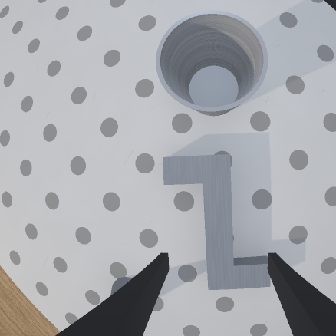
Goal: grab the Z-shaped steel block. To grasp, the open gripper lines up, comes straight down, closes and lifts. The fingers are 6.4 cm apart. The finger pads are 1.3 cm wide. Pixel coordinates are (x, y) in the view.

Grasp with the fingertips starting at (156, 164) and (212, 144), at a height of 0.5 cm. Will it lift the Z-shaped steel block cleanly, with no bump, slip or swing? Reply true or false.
false
